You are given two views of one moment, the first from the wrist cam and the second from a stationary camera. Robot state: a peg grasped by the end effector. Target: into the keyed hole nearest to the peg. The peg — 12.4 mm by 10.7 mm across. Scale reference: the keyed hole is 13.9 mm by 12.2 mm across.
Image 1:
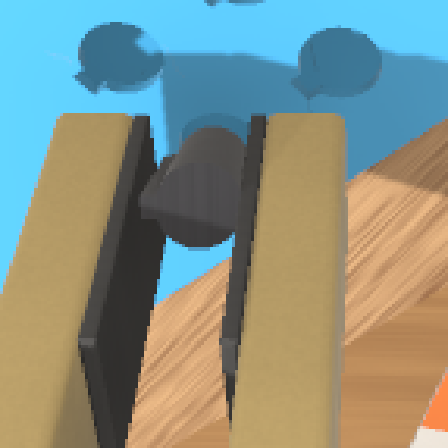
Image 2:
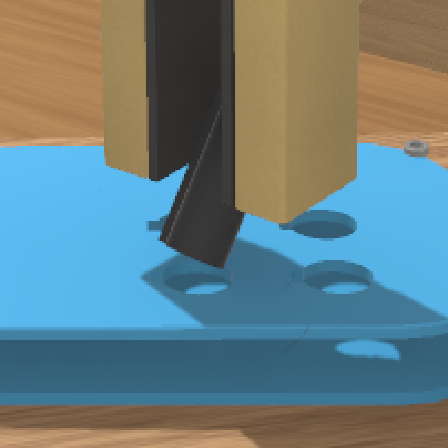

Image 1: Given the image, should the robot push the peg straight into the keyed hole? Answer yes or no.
No. Swing the peg's back end 31 deg farther from the camera, pivoting on its tip. Turn it 40 deg counterclockwise, as seen from its back end. Then guide it straight in.

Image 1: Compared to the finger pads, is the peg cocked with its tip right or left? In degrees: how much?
Left, 5 deg
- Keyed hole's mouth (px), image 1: x=219, y=145
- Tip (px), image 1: x=213, y=162
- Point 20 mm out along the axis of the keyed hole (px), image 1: x=202, y=235
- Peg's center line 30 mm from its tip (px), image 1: x=202, y=197
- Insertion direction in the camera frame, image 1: [0.02, -0.58, 0.81]
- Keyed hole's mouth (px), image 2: x=197, y=277
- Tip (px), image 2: x=194, y=256
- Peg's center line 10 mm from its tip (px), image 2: x=216, y=202
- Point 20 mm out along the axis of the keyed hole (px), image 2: x=196, y=170
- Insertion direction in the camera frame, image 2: [0.05, 0.96, 0.29]
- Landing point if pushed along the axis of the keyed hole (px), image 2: x=194, y=276
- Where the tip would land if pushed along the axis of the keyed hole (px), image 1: x=216, y=146

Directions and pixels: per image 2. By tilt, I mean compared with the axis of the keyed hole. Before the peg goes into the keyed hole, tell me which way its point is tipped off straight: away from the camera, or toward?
Toward

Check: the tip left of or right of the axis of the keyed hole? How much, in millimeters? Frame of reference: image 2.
Left, 0.5 mm
